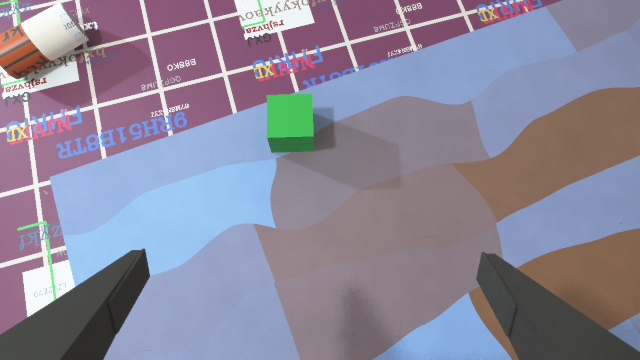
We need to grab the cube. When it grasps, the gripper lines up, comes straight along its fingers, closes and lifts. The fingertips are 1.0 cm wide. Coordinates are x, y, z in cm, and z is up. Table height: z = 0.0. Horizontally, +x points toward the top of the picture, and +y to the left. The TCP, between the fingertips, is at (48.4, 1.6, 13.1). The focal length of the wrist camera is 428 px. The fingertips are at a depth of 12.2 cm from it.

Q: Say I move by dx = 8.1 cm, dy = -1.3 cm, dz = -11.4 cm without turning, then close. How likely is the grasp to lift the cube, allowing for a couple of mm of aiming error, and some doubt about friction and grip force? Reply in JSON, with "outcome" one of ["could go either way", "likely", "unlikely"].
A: {"outcome": "could go either way"}
